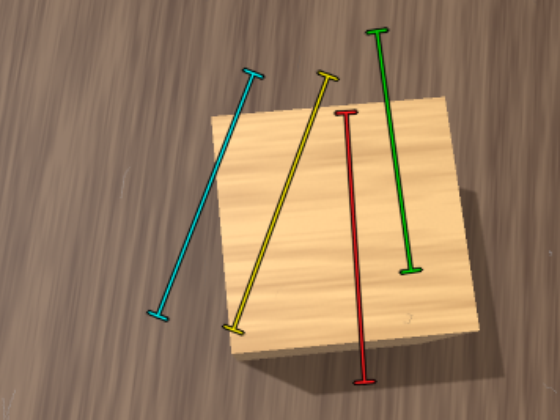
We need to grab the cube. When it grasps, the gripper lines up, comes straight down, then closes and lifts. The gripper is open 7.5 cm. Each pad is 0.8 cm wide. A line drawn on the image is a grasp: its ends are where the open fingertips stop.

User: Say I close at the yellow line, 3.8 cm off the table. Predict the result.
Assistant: A finger hits the cube on the way in.
